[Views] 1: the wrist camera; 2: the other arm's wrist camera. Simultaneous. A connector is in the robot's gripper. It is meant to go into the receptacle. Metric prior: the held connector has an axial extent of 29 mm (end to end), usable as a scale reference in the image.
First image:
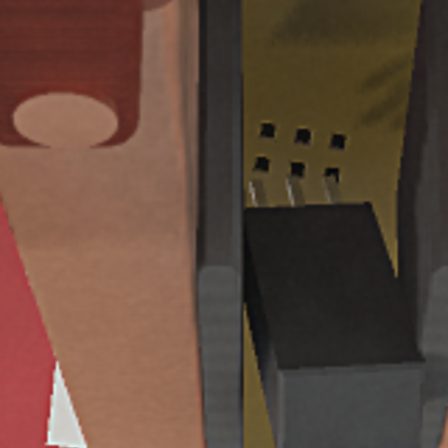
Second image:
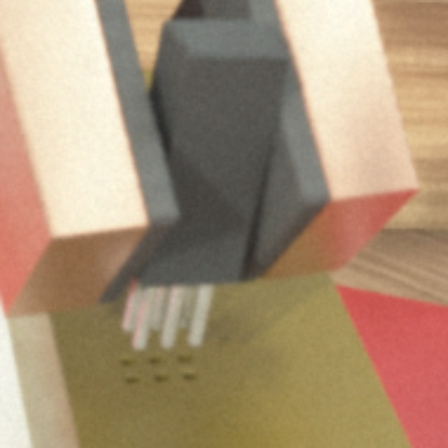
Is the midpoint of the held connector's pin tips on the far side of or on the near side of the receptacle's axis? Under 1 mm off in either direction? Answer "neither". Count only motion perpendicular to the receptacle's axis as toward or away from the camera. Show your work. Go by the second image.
The second image: tip at (161, 335), receptacle at (158, 367)
The first image: tip at (292, 199), receptacle at (300, 153)
Let g be the gap along the axis, d the offset away from the second image's camera, and s the offset to the right in the second image
s ≈ 0.0 mm
In the second image it looks 2.7 mm out along the axis: 0.81 g + 0.59 d = 2.7
In the first image it looks 3.1 mm out along the axis: 0.39 g - 0.83 d + 0.39 s = 3.1
Solving: g = 4.5 mm, d = -1.6 mm
Answer: near side
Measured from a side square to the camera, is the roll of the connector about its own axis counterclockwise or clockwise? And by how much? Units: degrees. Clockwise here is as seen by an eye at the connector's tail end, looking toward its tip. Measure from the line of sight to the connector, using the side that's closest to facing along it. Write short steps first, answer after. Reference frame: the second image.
Across its tip, its midline runs from (129, 337) to (193, 333)
Square to the camera, that would run from (127, 328) to (195, 343)
So it's rolled about 27° counterclockwise
Answer: counterclockwise, 27°
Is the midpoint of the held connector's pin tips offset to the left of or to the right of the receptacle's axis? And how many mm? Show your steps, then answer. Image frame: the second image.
Tip at (161, 335), receptacle at (158, 367)
Gap along the axis ≈ 4.5 mm
Pushed straight in, it lands at (157, 378)
Its miss has a component of 0.0 px left
Scale that way ≈ 11.58 px/mm
Offset = 0.0 / 11.58 = 0.0 mm
Answer: 0.0 mm
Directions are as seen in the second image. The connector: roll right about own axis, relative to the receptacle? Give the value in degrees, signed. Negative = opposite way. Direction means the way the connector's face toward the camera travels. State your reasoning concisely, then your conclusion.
Across its tip, its midline runs from (129, 337) to (193, 333)
Matched to the receptacle, that would run from (128, 334) to (194, 337)
So it's rolled about 9° right
Answer: 9
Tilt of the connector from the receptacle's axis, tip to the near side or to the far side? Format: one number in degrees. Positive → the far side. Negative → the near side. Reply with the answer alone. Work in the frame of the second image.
-1
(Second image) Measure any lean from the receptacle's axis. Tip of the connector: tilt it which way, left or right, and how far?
6° to the right
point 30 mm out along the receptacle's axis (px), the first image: (306, 357)
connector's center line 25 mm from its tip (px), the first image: (342, 382)
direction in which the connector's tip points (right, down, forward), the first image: [-0.11, -0.60, 0.79]
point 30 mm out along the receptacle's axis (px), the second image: (184, 60)
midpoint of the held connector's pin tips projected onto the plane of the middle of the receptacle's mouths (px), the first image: (291, 172)
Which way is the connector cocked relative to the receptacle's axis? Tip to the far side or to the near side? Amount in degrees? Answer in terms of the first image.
near side, 1°
